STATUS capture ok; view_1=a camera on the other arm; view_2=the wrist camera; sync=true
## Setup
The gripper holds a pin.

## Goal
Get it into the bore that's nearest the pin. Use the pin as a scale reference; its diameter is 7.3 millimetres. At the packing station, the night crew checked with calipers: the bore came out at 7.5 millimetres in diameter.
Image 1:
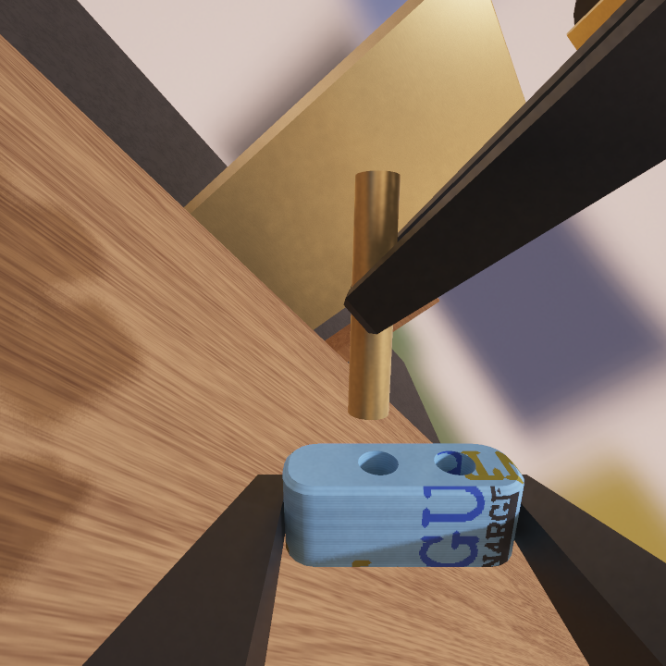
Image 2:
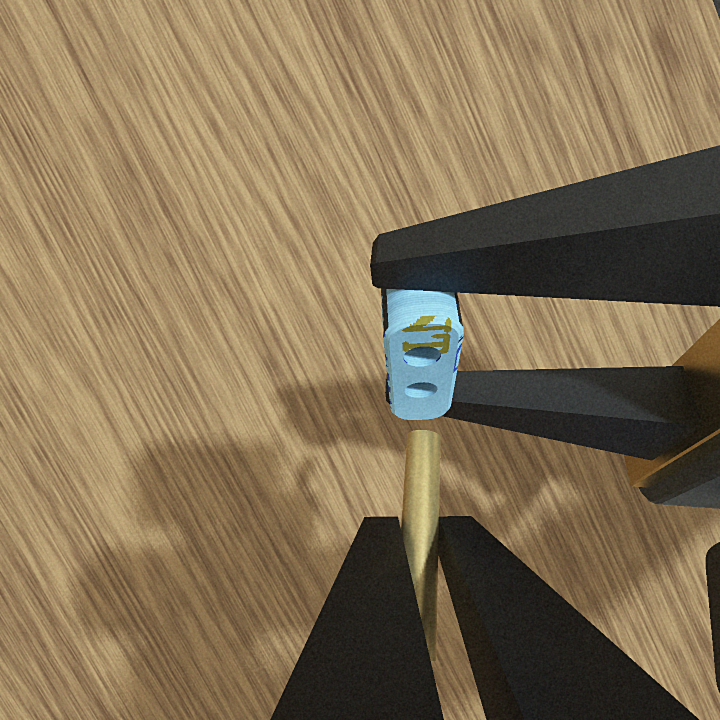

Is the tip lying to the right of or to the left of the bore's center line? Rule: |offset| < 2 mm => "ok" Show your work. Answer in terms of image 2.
Tip at [423, 436], bore at [420, 390]
Gap along the axis ≈ 10.4 mm
Pushed straight in, it lands at [419, 394]
Its miss has a component of 1.5 px to the left
Scale that way ≈ 4.38 px/mm
Offset = 1.5 / 4.38 = 0.3 mm
=> ok

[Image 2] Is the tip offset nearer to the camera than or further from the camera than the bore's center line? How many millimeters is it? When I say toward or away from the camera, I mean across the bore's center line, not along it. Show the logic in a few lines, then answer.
Image 2: tip at [423, 436], bore at [420, 390]
Image 1: tip at [368, 412], bore at [378, 462]
Let g be the gap along the axis, d the offset away from image 2's camera, and s the offset to the right in image 2
s ≈ -0.3 mm
In image 2 it looks 10.2 mm out along the axis: 0.89 g + 0.46 d = 10.2
In image 1 it looks -2.2 mm across the axis (right is positive): -0.98 d + 0.2 s = -2.2
Solving: g = 10.3 mm, d = 2.2 mm
=> 2.2 mm further

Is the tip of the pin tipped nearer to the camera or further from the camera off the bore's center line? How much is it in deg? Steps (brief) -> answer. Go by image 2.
If it were straight, the pin would be seen about 69° from end-on
It's seen about 67° from end-on
Its rear end leans 69 - 67 = 2° nearer to the camera, so its tip points further from the camera
=> 2 degrees further

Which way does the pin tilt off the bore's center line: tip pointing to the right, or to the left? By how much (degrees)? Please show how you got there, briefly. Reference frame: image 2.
Tip at [423, 436]
30 mm back along its center line: [417, 590]
If it were straight, that would be at [438, 591]
The difference has a component of 20.9 px to the left
At about 5.52 px/mm, that's 20.9 / 5.52 = 3.8 mm
Its rear end leans asin(3.8 / 30) = 7° that way, so its tip points to the right
=> 7 degrees right
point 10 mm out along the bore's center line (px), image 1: [380, 414]
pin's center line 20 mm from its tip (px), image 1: [372, 301]
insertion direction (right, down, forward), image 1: [0.00, 0.95, 0.30]
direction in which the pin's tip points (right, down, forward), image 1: [-0.02, 0.98, 0.18]
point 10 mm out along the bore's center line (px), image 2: [424, 431]
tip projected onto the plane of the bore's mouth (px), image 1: [366, 461]
